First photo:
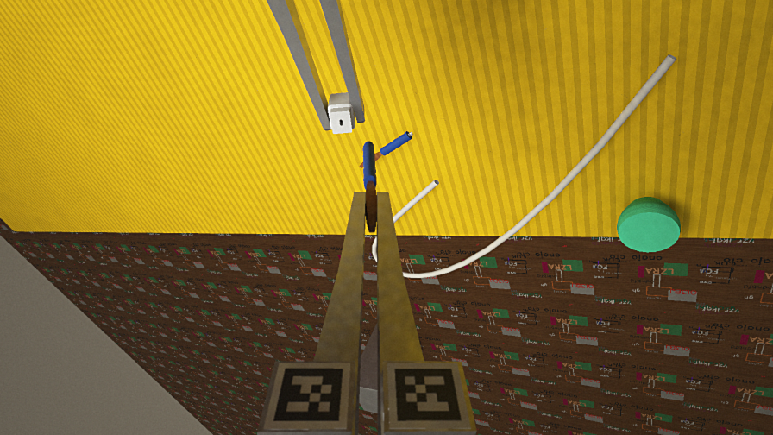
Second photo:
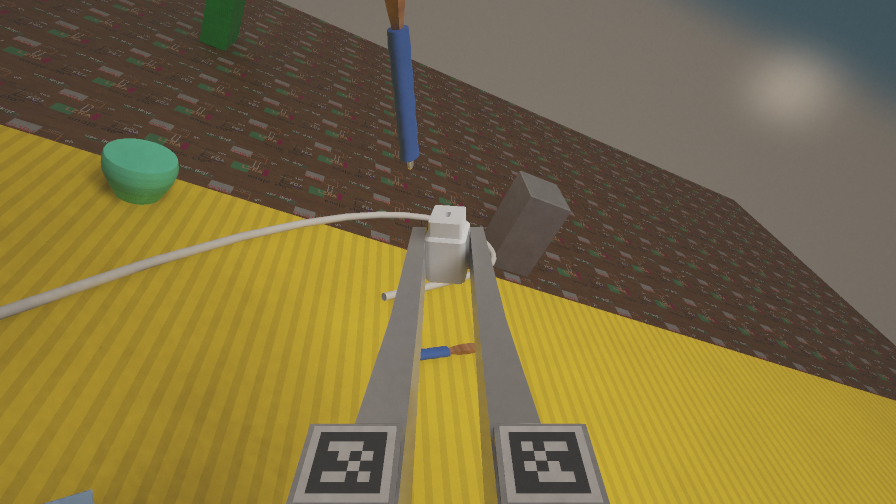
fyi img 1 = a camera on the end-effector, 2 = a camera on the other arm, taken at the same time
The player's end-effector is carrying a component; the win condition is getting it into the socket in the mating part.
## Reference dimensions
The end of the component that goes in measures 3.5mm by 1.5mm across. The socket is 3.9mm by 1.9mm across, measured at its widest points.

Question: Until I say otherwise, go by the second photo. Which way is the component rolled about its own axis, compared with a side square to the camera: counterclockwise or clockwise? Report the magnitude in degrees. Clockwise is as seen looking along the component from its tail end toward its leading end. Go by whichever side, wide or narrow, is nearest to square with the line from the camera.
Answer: Unclear from this view: probably between 59.0° clockwise and 13.0° clockwise. A closer look or another angle would help.

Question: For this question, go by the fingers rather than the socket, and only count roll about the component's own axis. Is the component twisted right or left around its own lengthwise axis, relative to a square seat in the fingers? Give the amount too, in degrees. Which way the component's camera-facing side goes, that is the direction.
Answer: Hard to tell from this view: probably between 13.0° left and 27.0° right. I'd look again from closer, or from another side.

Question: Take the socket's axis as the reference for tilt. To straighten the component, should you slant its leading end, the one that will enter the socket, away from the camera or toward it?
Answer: toward

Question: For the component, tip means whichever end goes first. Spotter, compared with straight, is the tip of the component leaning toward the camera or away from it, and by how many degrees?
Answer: Away from the camera, 5.9°

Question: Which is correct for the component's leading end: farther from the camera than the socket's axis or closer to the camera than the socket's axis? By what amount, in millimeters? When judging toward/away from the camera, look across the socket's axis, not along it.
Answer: 12.3 mm farther

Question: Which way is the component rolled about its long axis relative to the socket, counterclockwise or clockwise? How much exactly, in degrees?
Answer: Unclear from this view: probably between 30.0° clockwise and 10.0° counterclockwise. A closer look or another angle would help.

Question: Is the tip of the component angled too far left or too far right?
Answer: Too far right

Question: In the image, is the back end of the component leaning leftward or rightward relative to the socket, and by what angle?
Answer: Leftward, 2.0°

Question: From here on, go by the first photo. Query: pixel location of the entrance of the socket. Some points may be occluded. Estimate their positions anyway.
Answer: (341, 122)

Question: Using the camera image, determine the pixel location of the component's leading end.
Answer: (368, 146)

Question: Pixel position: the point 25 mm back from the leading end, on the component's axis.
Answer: (369, 165)

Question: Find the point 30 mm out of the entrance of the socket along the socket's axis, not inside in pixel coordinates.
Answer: (338, 148)

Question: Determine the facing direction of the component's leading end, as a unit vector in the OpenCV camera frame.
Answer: [-0.05, -0.53, 0.85]

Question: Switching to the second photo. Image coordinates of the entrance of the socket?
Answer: (447, 214)

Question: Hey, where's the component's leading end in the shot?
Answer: (410, 167)

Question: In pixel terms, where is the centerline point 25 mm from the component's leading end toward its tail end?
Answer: (404, 97)

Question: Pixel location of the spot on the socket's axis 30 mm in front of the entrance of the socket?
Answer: (447, 128)

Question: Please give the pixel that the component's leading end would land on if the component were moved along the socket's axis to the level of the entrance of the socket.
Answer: (412, 199)

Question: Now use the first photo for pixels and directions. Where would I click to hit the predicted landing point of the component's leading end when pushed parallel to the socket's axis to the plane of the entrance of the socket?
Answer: (368, 135)

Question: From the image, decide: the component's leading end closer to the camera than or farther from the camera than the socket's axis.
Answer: Farther

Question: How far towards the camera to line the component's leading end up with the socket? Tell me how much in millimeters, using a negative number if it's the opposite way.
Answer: 7.5
